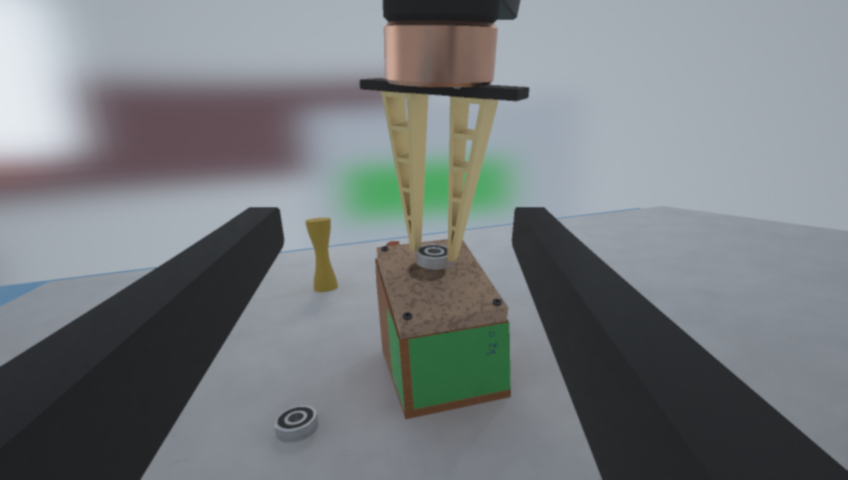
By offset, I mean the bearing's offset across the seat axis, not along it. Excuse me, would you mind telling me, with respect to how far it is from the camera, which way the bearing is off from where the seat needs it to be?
Too near the camera
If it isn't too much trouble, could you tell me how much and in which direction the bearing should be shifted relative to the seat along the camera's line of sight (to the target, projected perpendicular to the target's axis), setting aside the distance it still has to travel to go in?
2 mm away from the camera
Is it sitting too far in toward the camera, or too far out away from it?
Too far in toward the camera
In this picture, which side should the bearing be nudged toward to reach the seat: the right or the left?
It should be nudged toward the left.
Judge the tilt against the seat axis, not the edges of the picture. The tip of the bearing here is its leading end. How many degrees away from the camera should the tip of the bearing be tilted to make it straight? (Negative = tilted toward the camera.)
8°
